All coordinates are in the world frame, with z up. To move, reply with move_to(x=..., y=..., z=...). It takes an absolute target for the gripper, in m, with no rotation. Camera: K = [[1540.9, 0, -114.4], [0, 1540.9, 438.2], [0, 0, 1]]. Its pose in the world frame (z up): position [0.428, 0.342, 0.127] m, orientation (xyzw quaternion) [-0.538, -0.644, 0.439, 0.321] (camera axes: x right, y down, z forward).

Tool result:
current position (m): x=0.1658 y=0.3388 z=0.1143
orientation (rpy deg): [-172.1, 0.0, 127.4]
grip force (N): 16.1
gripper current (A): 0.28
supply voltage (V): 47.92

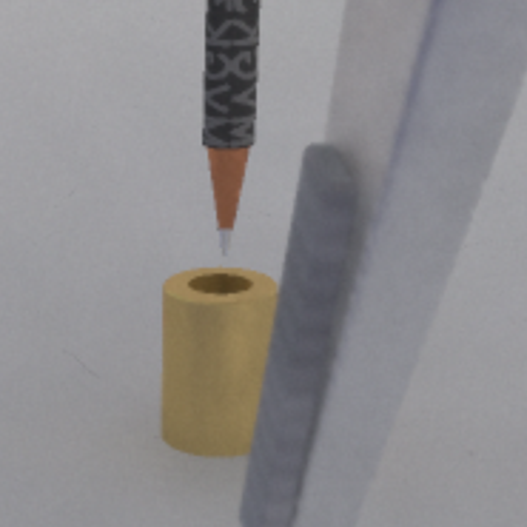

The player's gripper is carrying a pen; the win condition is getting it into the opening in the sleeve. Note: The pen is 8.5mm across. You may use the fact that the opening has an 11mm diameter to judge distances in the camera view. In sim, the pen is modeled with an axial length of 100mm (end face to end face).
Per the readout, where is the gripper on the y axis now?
0.3388 m
